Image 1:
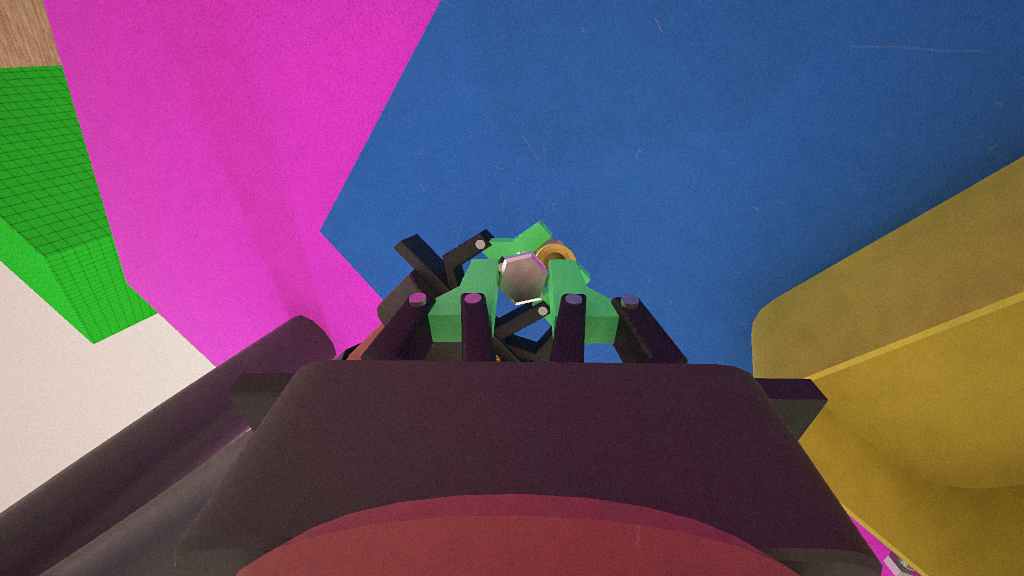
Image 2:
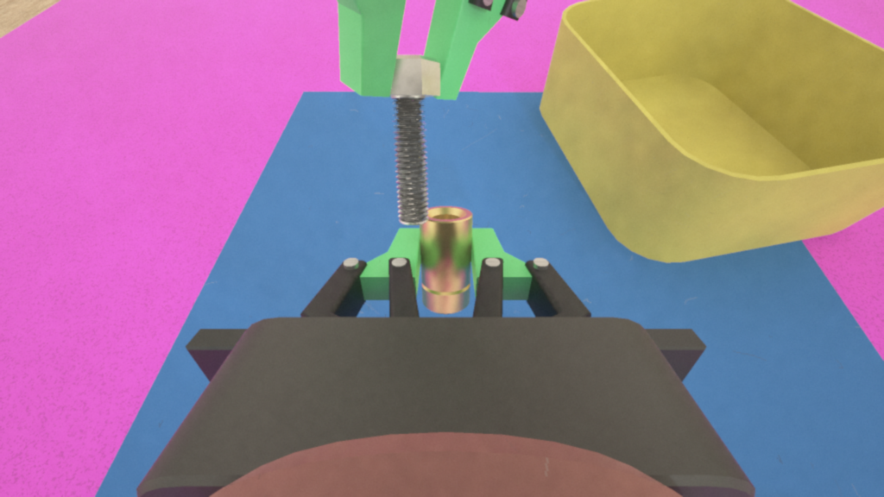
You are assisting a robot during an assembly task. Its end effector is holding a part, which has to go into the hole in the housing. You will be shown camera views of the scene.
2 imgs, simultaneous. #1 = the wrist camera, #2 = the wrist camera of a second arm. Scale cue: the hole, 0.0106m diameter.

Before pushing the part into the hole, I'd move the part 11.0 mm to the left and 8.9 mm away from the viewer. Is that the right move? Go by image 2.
Not yet. That move goes the wrong way. Shift the part 11.0 mm to the right and 8.9 mm away from the viewer. Then slide it straight in.
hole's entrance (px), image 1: (555,264)
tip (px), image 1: (523,261)
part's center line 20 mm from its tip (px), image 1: (523,268)
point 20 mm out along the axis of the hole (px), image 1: (559,271)
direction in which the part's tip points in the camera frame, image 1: [0.02, -0.20, 0.98]
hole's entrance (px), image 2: (446,213)
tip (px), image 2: (413,220)
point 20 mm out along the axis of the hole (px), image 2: (446,155)
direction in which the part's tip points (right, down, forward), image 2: [0.00, 0.92, 0.40]
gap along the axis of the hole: 0.3 mm
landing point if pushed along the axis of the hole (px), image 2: (413,221)
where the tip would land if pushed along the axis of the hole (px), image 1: (523,261)
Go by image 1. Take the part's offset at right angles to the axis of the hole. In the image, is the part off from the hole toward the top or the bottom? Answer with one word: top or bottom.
top
